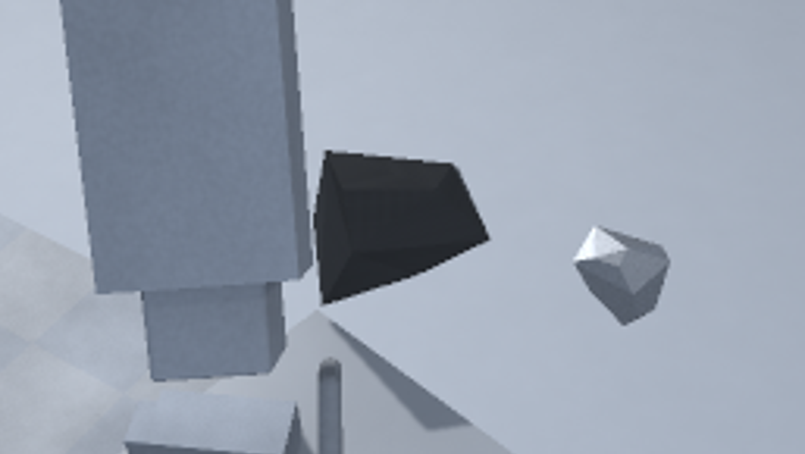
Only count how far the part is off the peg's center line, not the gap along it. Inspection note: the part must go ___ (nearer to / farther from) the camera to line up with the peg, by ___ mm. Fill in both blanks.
Farther from, 8 mm
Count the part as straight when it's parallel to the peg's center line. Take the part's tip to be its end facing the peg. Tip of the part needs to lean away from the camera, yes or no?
Yes
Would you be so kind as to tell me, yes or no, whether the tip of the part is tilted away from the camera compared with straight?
No
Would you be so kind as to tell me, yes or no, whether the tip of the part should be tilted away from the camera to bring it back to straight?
Yes
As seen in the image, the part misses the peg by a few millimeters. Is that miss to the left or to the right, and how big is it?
To the left, 14 mm
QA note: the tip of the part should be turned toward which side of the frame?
Left
